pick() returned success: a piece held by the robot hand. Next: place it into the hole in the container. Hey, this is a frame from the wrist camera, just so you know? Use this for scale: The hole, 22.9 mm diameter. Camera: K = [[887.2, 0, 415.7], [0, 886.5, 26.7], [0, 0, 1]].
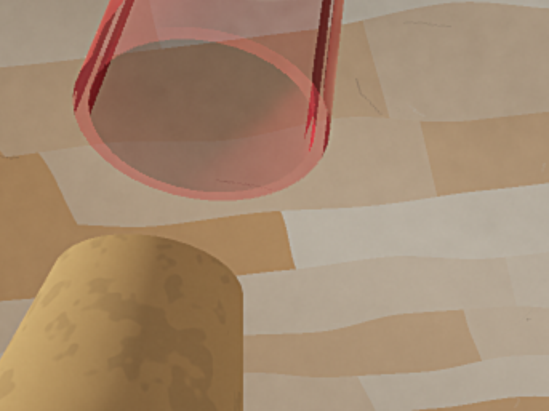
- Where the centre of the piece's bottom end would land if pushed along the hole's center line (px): [184, 158]
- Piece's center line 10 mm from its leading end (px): [121, 394]
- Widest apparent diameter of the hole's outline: 228 px
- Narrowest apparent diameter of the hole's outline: 149 px
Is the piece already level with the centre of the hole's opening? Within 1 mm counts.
No
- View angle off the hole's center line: 49°
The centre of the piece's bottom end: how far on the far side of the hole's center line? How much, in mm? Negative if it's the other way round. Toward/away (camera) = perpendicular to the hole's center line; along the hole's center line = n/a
6
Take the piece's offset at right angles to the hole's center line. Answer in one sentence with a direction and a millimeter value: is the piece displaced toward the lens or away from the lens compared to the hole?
It is displaced 6 mm away from the lens.
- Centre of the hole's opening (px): [203, 122]
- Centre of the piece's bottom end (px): [149, 290]
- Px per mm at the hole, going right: 10.0
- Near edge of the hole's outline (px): [223, 44]
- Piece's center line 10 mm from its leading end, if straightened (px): [121, 394]
